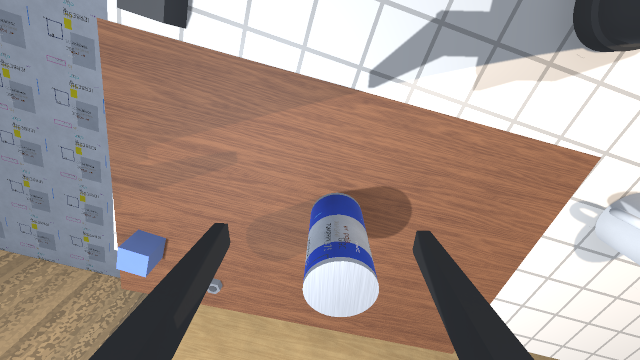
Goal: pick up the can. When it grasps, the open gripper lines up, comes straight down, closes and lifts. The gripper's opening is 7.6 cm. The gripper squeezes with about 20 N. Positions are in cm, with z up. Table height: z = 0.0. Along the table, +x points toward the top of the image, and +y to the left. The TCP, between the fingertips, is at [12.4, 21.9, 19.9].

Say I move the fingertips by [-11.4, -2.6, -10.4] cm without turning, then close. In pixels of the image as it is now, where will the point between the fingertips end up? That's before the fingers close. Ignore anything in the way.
[350, 267]

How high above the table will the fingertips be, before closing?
9.5 cm

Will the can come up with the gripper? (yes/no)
no

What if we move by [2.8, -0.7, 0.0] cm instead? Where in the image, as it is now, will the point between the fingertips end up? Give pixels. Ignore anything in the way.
[341, 173]

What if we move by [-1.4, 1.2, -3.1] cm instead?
[300, 223]

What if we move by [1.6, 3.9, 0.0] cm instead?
[220, 200]

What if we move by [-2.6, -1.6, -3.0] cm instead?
[350, 241]
